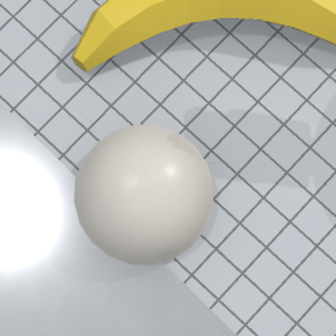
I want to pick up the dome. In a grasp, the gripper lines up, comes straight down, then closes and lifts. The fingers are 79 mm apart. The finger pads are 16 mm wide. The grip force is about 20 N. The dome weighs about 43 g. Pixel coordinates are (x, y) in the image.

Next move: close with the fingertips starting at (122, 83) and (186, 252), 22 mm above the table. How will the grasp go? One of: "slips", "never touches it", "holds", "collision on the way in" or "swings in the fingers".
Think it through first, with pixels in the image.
Way in: clear.
The fingers overlap it by 11 mm from their tips.
They meet a corner or a slope.
That's too steep for friction to hold.
Answer: slips
